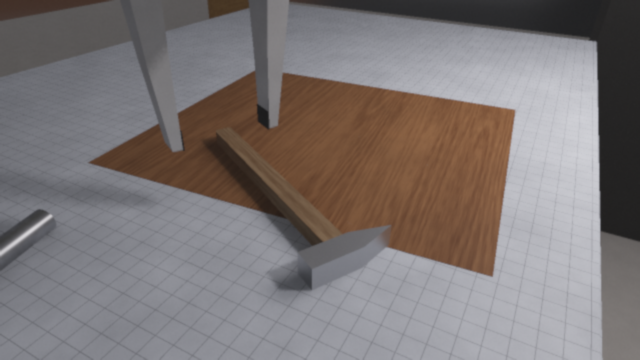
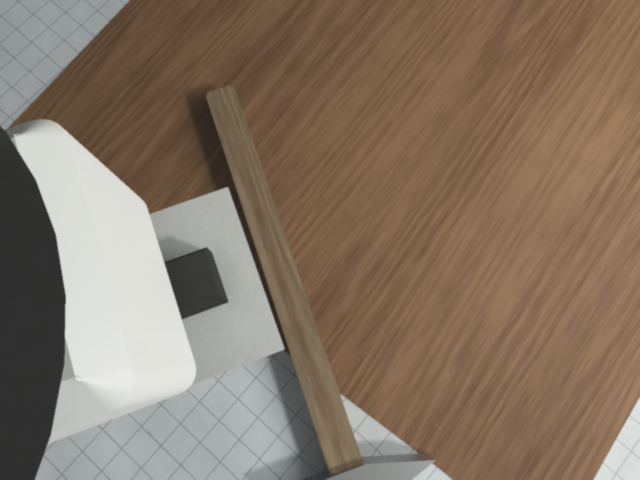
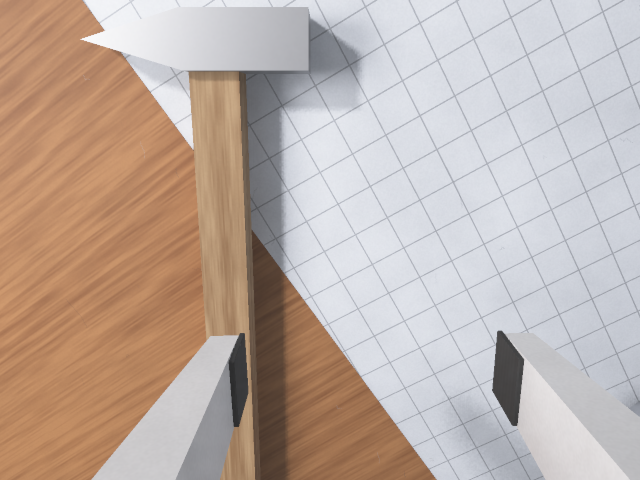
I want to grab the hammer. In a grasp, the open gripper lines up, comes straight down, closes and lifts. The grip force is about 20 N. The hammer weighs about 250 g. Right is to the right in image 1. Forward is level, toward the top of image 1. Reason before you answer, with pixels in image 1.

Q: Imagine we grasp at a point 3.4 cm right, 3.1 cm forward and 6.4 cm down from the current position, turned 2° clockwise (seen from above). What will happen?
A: Open fingertips: (240, 195) and (306, 175)
Their height above the table: 2.3 cm
Way in: clear.
Between the pads: nothing. They close 0.7 cm short of it.
Answer: The fingers miss it, and close on air.
